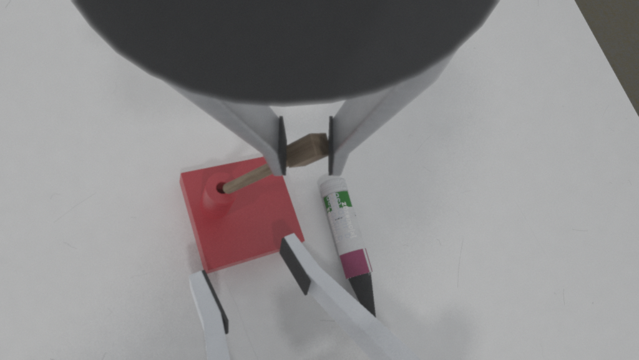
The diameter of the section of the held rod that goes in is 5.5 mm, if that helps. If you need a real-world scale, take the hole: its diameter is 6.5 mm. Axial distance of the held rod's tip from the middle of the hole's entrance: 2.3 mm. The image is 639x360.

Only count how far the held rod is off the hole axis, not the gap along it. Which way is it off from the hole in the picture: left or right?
Right
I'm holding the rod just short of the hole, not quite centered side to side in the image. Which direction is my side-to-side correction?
Leftward.
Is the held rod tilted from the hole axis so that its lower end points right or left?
left
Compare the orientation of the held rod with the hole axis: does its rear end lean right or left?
right
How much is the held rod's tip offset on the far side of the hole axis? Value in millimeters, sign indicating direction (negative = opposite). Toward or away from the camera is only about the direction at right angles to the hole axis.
-1
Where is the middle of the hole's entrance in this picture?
(222, 187)
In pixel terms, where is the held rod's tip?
(226, 189)
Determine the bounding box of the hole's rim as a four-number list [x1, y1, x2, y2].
[216, 181, 228, 193]
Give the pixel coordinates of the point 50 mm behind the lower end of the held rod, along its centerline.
(286, 160)
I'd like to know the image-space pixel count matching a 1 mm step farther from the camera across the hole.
1.8
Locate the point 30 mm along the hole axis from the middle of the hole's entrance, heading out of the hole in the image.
(232, 166)
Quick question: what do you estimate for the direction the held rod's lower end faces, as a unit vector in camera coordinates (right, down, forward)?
[-0.67, 0.26, 0.70]
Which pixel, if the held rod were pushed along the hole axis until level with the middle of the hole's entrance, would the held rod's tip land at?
(226, 190)
